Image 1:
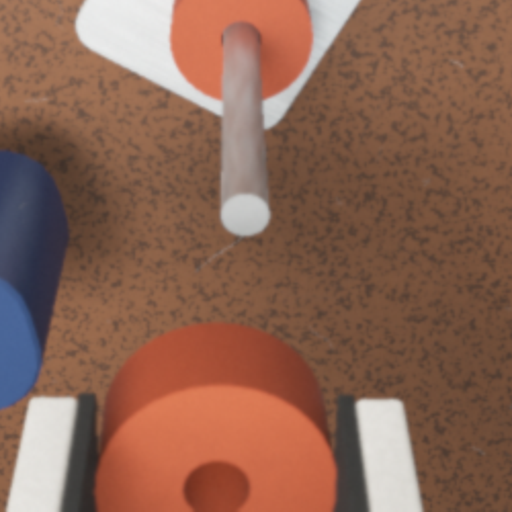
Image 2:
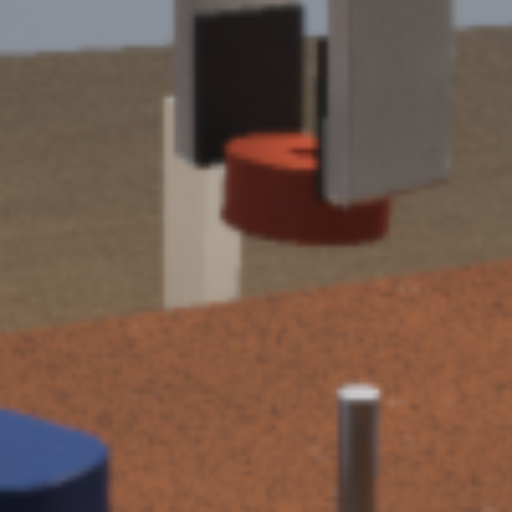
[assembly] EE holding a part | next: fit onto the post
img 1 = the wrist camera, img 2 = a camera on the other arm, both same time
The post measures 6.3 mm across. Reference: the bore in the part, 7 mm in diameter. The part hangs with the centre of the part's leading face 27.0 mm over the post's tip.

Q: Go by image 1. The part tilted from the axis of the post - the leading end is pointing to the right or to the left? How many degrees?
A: 2° left
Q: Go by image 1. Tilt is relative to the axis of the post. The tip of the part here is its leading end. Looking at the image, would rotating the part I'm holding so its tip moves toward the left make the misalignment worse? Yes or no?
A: Yes
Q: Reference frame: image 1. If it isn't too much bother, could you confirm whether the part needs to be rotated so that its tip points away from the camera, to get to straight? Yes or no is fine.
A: No
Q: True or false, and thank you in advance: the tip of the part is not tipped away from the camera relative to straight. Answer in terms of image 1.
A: False
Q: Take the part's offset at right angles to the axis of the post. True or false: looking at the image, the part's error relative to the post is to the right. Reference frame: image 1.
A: False
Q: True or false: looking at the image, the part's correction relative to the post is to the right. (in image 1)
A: True
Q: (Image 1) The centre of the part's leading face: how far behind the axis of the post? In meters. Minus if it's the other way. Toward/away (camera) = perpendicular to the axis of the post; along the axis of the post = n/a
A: 0.009
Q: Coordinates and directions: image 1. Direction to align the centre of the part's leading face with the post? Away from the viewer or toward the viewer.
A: Toward
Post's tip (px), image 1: (245, 215)
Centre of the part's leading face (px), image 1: (214, 417)
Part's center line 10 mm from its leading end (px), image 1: (216, 482)
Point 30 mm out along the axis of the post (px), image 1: (248, 373)
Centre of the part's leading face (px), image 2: (305, 224)
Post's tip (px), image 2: (359, 393)
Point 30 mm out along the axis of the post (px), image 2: (364, 201)
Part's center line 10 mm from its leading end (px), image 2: (310, 158)
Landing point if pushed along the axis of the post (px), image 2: (301, 399)
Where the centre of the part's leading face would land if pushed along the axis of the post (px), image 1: (216, 271)
